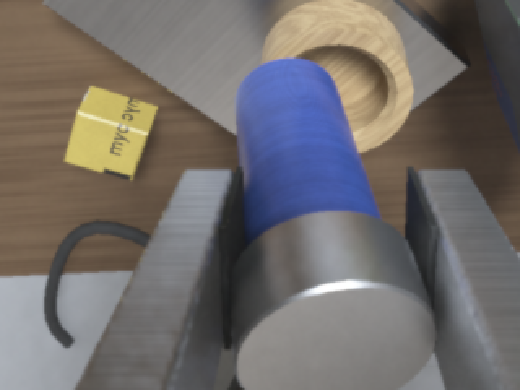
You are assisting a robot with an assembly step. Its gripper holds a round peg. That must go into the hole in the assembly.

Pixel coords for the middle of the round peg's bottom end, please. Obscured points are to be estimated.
(286, 98)
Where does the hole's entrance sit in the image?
(334, 97)
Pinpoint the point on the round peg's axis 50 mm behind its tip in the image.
(318, 257)
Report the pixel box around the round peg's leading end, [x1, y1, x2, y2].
[242, 60, 328, 133]
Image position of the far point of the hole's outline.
(333, 139)
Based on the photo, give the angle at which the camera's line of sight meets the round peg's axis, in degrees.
35°
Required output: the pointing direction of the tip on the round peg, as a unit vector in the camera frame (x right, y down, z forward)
[-0.15, -0.52, 0.84]
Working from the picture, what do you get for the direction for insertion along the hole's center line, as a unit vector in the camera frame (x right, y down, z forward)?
[0.00, -0.55, 0.84]
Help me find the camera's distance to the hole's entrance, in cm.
15.6 cm
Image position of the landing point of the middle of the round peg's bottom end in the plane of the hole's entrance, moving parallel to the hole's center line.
(286, 88)
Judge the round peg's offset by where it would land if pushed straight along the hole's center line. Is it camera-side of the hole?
Yes.
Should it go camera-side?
No.
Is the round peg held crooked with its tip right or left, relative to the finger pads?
left
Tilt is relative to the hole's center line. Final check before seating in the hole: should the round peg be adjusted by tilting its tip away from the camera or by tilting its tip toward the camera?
It should be adjusted by tilting its tip 2° toward the camera.
